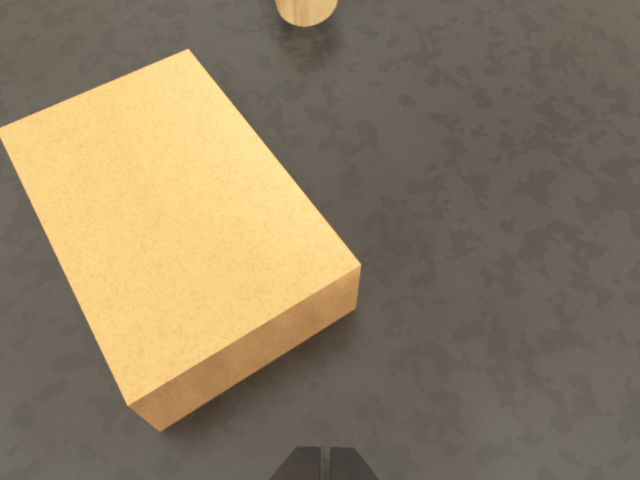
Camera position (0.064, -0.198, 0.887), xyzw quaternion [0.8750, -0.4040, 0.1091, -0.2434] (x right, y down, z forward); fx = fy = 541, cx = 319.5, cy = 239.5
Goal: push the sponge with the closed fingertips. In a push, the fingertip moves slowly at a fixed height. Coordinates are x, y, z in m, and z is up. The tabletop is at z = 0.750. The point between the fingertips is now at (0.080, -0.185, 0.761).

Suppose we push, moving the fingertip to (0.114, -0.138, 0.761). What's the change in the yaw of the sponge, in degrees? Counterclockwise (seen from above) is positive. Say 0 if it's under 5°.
17

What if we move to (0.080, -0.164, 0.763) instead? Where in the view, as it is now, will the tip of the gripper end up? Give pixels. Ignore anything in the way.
(254, 388)

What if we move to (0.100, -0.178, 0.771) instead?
(360, 351)
